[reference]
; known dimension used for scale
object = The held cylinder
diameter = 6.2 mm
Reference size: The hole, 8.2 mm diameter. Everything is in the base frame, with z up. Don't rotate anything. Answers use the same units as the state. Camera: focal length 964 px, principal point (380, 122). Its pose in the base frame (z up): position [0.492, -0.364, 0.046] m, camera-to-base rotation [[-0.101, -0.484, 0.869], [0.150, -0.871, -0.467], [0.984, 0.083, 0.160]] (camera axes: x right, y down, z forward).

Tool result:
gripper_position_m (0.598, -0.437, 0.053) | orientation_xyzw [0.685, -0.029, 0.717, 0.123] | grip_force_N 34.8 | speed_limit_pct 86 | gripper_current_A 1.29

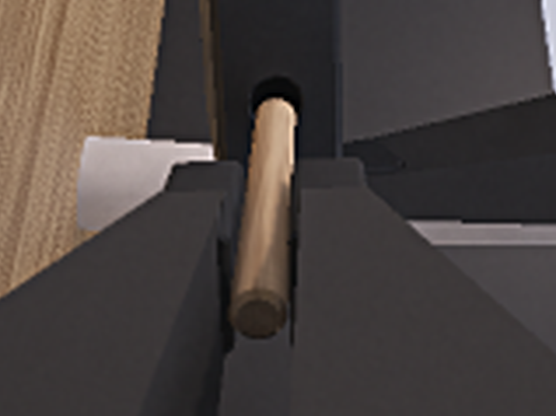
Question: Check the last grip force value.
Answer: 34.8 N
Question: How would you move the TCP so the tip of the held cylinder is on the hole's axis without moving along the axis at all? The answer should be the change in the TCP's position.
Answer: (0.000, 0.002, 0.000)
